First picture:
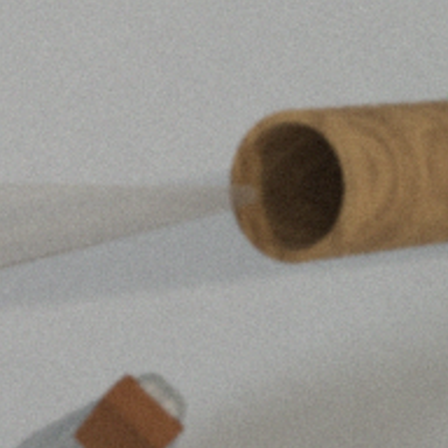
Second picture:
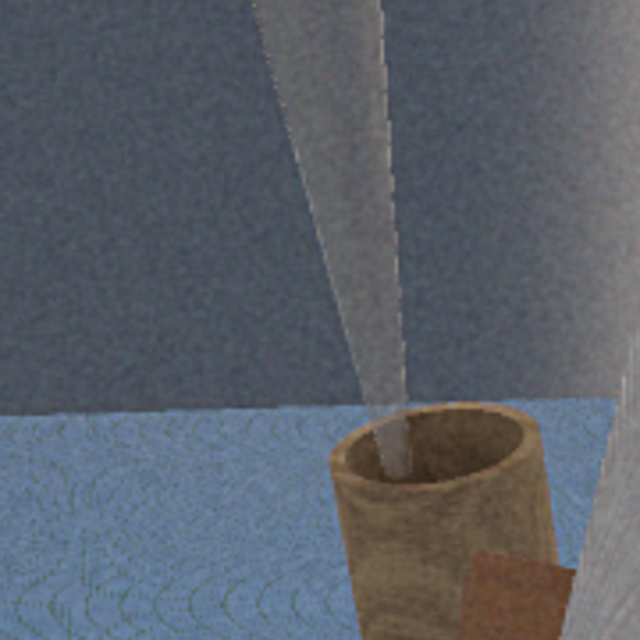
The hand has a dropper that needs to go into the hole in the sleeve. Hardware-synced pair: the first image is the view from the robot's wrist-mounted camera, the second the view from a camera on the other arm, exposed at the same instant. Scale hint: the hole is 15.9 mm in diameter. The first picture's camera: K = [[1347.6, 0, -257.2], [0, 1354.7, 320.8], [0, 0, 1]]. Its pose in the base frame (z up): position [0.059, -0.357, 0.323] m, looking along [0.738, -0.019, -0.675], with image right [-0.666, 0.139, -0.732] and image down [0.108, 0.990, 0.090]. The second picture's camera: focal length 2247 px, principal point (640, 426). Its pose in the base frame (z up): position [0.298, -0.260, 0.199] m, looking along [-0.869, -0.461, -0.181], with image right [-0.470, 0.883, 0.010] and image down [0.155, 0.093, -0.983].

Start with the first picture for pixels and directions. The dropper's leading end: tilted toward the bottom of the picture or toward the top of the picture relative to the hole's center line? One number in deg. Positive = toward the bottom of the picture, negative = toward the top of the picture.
-1
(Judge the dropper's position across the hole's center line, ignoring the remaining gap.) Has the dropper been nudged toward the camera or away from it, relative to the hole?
Away from it
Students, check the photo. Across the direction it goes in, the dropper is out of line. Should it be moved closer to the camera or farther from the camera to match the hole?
Closer
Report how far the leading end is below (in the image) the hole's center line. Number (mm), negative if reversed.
0.5
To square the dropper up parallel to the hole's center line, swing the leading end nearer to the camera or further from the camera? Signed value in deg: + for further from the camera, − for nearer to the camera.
1
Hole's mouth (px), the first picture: (289, 187)
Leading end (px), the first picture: (250, 195)
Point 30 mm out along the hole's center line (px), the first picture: (104, 205)
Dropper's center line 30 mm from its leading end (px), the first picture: (65, 218)
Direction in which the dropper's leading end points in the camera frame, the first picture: [0.89, -0.13, 0.45]
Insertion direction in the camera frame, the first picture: [0.88, -0.11, 0.46]
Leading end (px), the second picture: (398, 472)
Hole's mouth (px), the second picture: (434, 445)
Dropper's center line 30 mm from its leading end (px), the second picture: (340, 137)
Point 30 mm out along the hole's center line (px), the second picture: (380, 116)
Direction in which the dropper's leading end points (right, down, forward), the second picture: [0.11, 0.90, 0.42]
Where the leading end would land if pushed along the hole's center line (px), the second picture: (398, 473)
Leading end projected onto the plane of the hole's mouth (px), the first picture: (251, 195)
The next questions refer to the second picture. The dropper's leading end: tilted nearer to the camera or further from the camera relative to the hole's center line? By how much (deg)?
Further, 1 degree
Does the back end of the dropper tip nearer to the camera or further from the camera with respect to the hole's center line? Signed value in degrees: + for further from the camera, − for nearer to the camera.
-1
